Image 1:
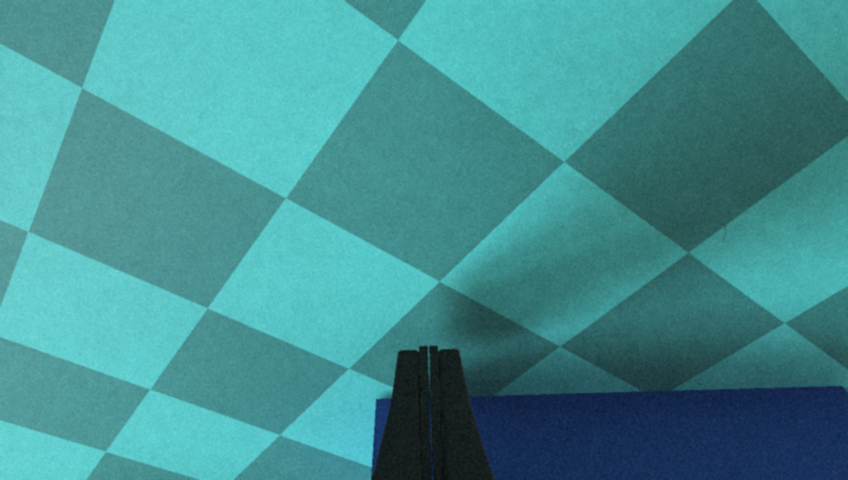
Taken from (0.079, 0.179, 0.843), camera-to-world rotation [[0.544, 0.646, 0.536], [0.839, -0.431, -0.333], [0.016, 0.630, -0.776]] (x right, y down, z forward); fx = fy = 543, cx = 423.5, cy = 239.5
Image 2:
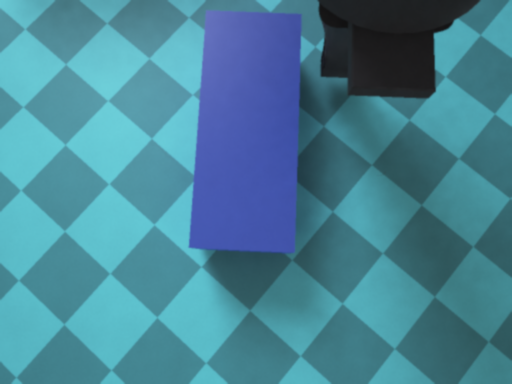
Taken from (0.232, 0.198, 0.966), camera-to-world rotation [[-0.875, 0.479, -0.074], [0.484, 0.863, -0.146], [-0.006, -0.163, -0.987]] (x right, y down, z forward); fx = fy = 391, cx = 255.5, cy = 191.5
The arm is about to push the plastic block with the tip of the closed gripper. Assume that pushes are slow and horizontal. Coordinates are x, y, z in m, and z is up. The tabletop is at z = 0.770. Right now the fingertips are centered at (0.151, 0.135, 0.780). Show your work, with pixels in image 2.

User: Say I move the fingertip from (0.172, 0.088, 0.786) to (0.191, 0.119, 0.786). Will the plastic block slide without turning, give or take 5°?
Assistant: Center of mass: (248, 137)
Path: (256, 6) to (252, 75)
The line of the push goes through the center of mass.
That leaves almost no lever to turn it.
Answer: Yes
